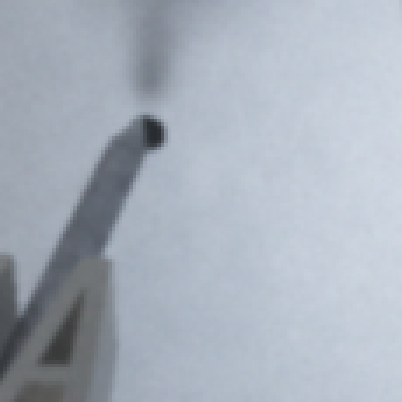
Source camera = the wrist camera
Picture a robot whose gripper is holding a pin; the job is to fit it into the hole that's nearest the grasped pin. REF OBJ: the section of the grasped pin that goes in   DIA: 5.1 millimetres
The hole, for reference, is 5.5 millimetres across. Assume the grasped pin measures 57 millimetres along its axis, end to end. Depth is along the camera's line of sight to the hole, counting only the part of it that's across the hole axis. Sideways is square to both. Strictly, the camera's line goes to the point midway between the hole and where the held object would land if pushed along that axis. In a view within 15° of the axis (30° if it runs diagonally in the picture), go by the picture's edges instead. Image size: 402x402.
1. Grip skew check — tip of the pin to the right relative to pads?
No
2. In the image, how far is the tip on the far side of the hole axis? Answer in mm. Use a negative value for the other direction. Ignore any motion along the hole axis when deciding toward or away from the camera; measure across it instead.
-3
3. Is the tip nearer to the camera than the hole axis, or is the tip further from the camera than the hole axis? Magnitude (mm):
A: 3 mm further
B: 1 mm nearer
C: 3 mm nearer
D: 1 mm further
C
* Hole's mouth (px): (147, 133)
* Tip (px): (140, 120)
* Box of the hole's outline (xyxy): [127, 115, 166, 151]
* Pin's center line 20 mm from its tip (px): (100, 205)
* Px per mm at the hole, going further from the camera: 6.5
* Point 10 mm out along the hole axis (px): (122, 171)
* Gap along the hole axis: 2 mm
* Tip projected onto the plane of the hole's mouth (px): (145, 112)
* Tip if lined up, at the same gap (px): (141, 142)
